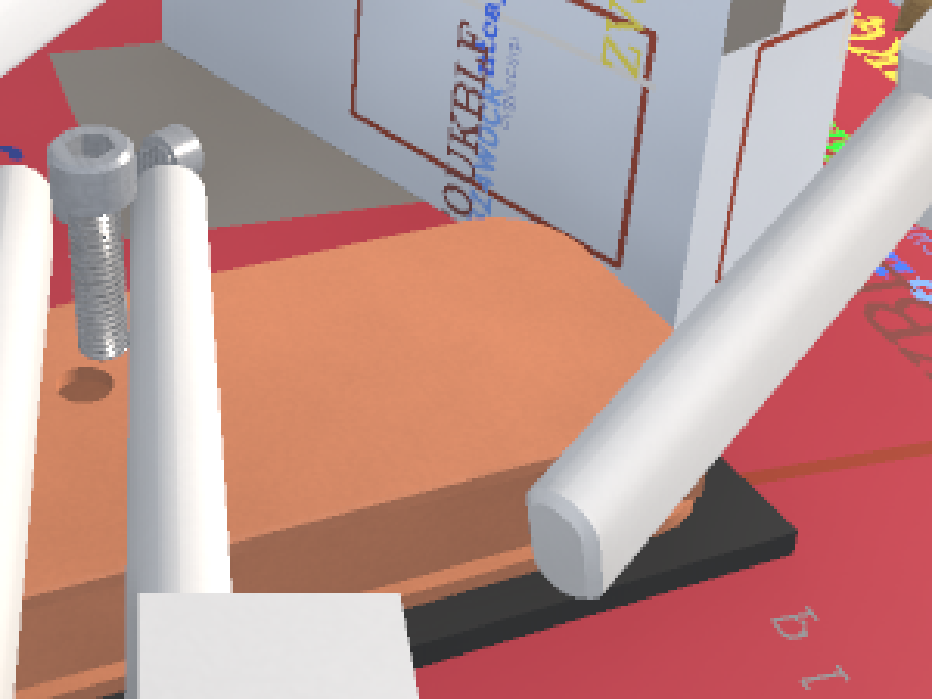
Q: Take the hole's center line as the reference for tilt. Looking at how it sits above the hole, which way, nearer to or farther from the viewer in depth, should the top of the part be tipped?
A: Away from the viewer

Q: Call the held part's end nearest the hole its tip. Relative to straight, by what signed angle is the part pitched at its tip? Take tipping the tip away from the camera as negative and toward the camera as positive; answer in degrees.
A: -3°

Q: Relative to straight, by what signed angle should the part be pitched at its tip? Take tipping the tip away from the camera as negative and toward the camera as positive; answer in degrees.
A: +3°

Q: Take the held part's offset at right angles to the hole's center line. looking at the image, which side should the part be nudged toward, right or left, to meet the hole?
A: left

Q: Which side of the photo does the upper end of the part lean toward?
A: The left.
